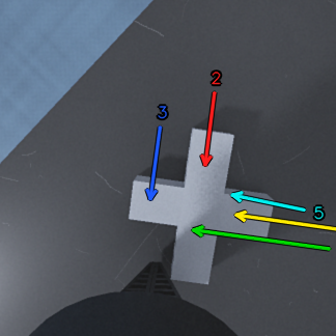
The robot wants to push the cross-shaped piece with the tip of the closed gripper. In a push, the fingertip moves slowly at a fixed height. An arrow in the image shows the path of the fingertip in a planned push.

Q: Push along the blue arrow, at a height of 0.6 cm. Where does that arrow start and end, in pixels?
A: From (160, 127) to (150, 198)

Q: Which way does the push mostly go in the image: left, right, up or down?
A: down

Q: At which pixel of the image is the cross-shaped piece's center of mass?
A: (200, 205)

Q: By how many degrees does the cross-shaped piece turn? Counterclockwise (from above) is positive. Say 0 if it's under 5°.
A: 24
